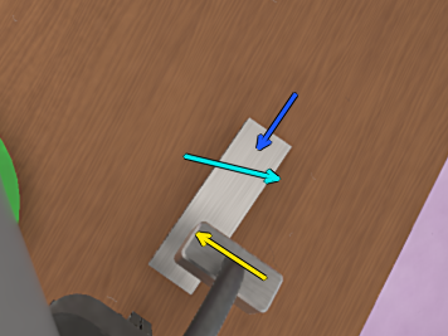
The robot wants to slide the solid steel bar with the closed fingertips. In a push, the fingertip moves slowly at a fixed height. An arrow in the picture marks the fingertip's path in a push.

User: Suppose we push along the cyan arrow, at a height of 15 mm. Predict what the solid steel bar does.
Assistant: It slides, and turns clockwise by about 40° (seen from above).
